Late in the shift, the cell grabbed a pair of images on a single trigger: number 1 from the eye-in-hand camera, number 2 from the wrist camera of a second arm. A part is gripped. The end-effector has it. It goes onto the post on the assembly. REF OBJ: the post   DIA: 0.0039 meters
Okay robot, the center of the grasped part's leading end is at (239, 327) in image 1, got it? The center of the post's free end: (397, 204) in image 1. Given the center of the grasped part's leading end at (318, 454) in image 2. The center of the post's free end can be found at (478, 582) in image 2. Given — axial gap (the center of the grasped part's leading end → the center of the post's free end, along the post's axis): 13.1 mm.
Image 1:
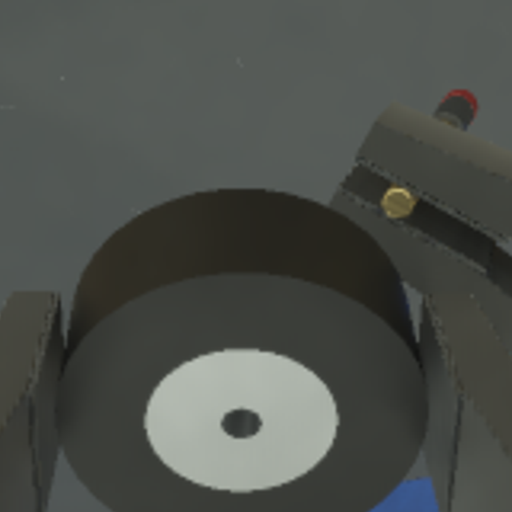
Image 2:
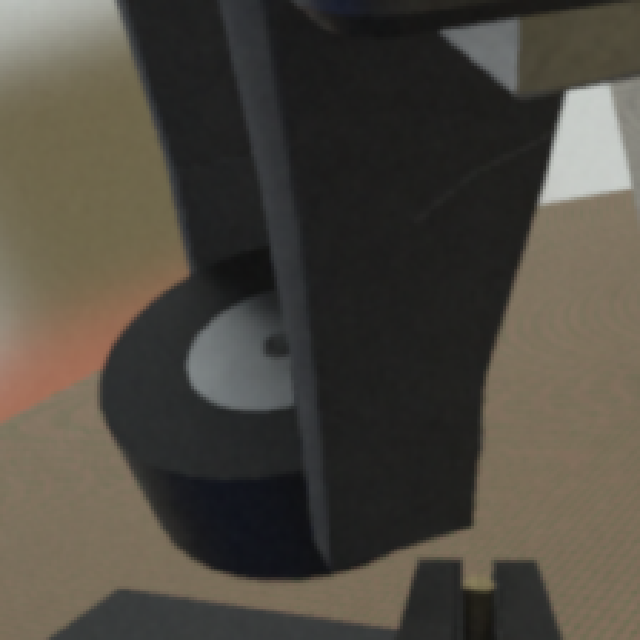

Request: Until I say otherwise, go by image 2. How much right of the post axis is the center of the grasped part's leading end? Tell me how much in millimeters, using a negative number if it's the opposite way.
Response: -20
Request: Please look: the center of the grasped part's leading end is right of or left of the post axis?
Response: left
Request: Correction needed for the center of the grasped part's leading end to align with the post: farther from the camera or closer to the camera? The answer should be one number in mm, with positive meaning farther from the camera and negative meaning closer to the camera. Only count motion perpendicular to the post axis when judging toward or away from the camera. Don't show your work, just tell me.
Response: -10
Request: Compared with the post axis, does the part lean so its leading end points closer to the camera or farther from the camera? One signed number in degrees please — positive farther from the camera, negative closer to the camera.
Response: 22
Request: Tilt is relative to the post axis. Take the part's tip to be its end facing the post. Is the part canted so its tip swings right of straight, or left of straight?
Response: Right
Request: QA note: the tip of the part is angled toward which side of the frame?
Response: Right
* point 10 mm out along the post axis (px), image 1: (384, 223)
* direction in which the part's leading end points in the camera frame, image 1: [0.01, -0.57, 0.82]
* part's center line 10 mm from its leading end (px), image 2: (297, 394)
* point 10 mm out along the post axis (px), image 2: (480, 508)
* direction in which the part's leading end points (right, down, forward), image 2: [0.14, 0.65, 0.75]
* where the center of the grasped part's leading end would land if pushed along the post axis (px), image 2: (322, 547)
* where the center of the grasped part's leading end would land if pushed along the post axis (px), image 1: (265, 295)
